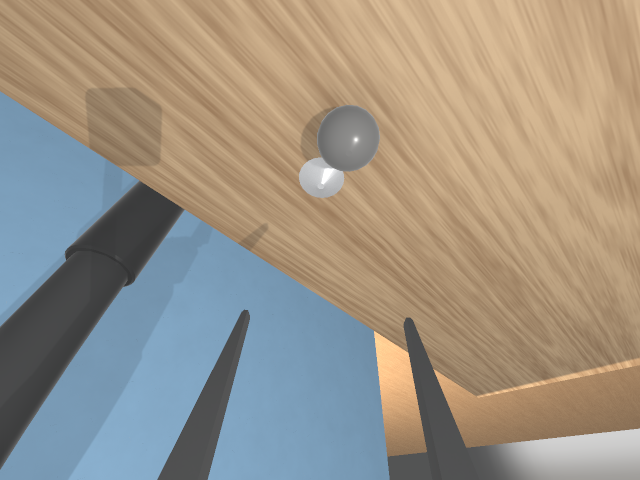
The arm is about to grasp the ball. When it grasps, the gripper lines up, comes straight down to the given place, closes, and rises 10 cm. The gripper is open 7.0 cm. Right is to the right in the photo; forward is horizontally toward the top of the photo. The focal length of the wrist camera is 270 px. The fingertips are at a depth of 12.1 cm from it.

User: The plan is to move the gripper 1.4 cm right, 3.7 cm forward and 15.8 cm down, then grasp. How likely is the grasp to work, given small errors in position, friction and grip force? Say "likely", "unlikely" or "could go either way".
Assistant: unlikely
